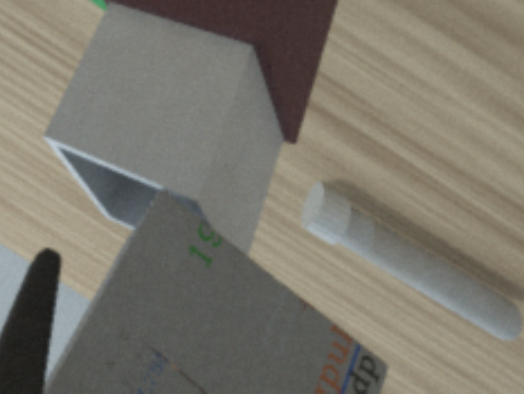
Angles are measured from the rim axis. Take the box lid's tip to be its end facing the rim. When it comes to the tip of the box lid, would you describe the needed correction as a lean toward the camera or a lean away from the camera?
Toward
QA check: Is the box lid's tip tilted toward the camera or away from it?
The tip is tilted 2° away from the camera.
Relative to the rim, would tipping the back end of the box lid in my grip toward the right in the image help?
Yes
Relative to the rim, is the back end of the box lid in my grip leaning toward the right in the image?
No
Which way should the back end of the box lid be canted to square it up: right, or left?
It should be canted right.
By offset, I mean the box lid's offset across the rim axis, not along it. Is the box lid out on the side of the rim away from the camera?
No
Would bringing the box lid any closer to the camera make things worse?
Yes
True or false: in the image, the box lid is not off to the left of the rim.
True
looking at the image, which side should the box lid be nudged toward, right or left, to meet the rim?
left
